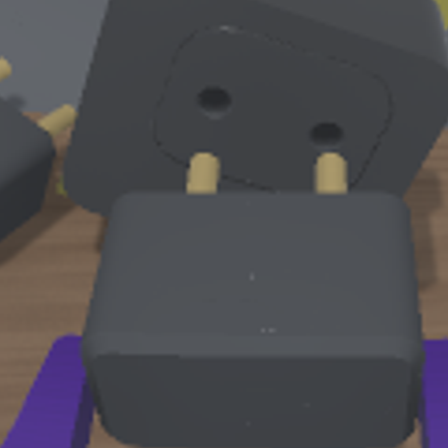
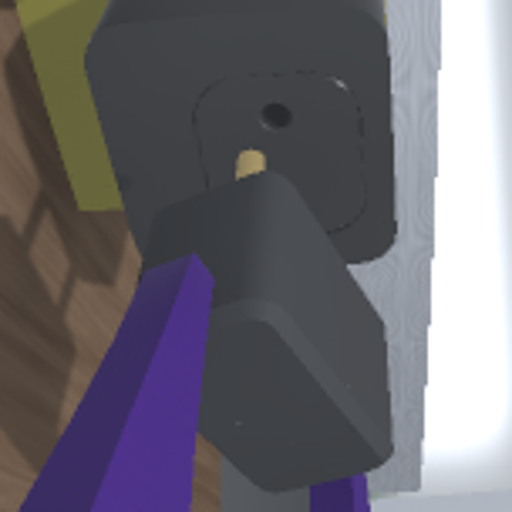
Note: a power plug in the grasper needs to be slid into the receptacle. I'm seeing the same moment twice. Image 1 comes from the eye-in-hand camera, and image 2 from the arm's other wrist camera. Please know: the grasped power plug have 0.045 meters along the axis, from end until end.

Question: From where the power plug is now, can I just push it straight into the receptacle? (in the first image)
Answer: No. Twist the power plug 21° clockwise, as seen from its tail end. Then slide it straight in.
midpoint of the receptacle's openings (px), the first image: (271, 119)
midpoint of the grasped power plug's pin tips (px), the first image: (267, 162)
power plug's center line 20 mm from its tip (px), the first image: (261, 257)
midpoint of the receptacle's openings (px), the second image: (281, 161)
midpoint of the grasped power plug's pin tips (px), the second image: (279, 199)
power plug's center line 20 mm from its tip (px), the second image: (273, 284)
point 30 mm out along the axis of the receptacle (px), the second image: (274, 281)
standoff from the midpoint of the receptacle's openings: 10.6 mm
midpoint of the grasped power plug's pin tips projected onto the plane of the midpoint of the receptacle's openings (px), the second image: (281, 161)
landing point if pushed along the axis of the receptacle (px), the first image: (270, 119)
